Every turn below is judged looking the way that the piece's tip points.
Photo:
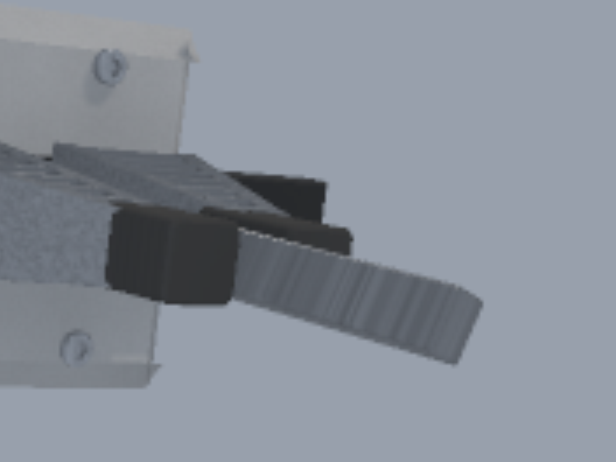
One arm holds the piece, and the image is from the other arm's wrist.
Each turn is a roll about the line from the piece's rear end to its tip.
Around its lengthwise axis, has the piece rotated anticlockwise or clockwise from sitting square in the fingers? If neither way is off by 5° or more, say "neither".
Anticlockwise
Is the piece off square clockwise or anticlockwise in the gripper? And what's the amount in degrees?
20° anticlockwise
